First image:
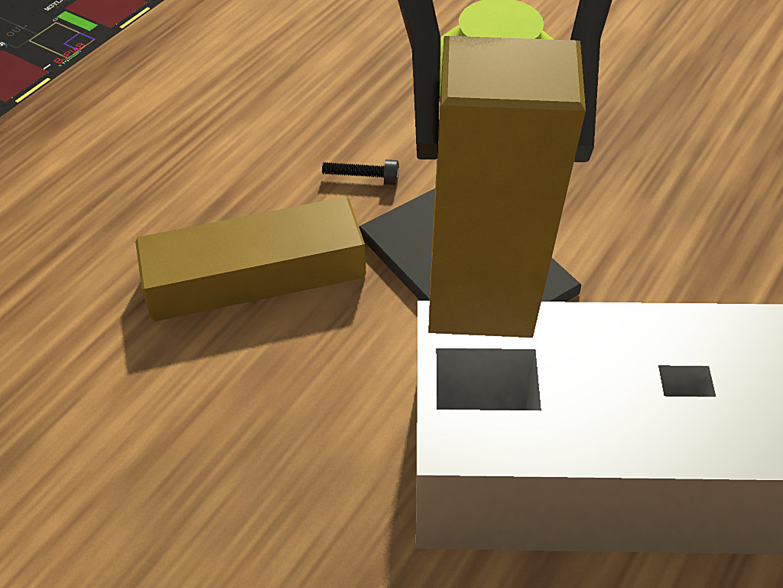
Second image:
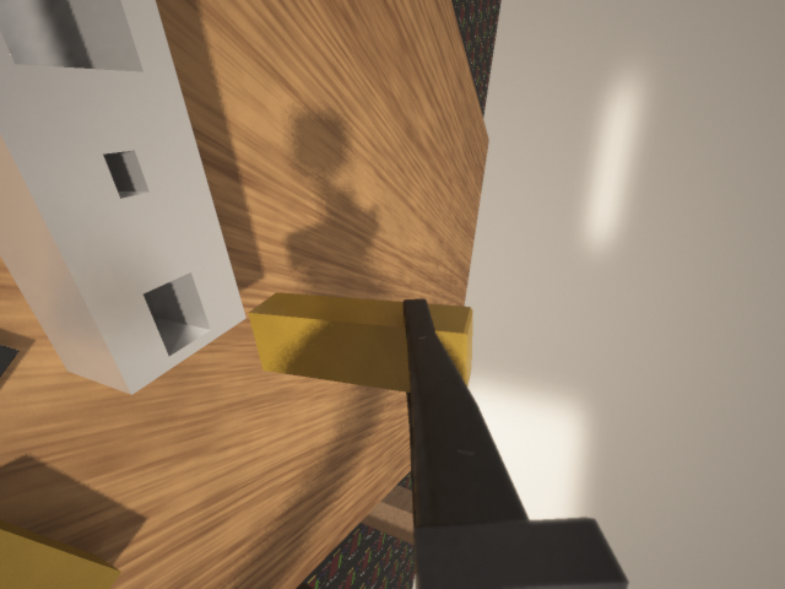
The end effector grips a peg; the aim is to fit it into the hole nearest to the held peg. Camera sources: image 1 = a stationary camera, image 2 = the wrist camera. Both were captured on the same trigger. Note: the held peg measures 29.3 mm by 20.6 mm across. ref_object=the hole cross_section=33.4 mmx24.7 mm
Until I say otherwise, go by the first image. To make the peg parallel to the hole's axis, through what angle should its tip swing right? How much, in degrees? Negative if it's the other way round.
1
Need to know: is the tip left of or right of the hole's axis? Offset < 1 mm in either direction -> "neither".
left
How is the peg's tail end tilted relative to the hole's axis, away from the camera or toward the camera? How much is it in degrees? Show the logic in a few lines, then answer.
Tip at [480, 307]
50 mm back along its center line: [495, 194]
If it were straight, that would be at [492, 177]
The difference has a component of 15.6 px toward the camera
At about 2.81 px/mm, that's 15.6 / 2.81 = 5.6 mm
Its tail end leans asin(5.6 / 50) = 6° that way, so its tip points away from the camera
Answer: 6° toward
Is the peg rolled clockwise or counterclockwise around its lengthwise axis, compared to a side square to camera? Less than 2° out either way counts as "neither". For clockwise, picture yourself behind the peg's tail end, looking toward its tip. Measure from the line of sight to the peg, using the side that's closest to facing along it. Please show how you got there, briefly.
Across its tip, its midline runs from [433, 304] to [527, 309]
Square to the camera, that would run from [433, 300] to [527, 313]
So it's rolled about 6° counterclockwise
Answer: counterclockwise
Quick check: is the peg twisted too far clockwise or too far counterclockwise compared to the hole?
clockwise
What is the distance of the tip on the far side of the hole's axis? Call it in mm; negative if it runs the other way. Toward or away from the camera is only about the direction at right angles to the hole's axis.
-8.3
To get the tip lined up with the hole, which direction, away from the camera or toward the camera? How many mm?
8.3 mm away
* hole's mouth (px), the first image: [487, 378]
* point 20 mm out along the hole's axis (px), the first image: [491, 341]
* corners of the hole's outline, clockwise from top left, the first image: [435, 347], [535, 348], [541, 410], [436, 409]
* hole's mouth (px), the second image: [180, 313]
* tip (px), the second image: [267, 330]
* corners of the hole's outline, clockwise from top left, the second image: [142, 294], [191, 272], [210, 330], [169, 356]
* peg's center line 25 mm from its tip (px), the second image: [316, 336]
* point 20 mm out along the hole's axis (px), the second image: [209, 320]
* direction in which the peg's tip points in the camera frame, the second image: [-0.95, -0.07, 0.30]
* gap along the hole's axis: 45.9 mm
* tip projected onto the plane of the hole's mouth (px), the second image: [197, 315]
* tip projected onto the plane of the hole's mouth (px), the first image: [471, 398]
